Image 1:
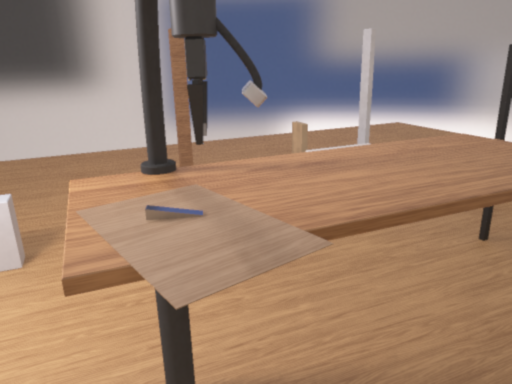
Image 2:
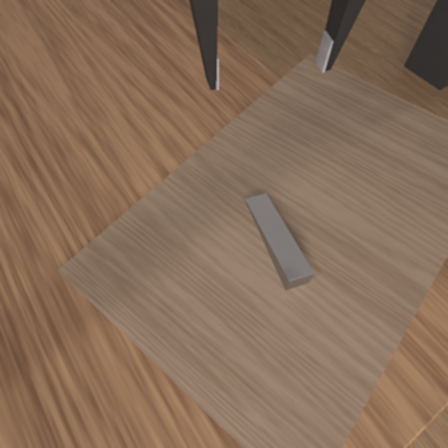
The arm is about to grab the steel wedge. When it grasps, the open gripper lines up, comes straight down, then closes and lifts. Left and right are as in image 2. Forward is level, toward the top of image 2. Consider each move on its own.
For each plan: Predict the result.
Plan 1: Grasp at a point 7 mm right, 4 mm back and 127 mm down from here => The fingers miss it, and close on air.
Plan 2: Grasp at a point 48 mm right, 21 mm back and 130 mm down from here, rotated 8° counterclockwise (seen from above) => A finger hits the steel wedge on the way in.
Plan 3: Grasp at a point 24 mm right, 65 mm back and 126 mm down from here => It's held firmly, and lifts cleanly.
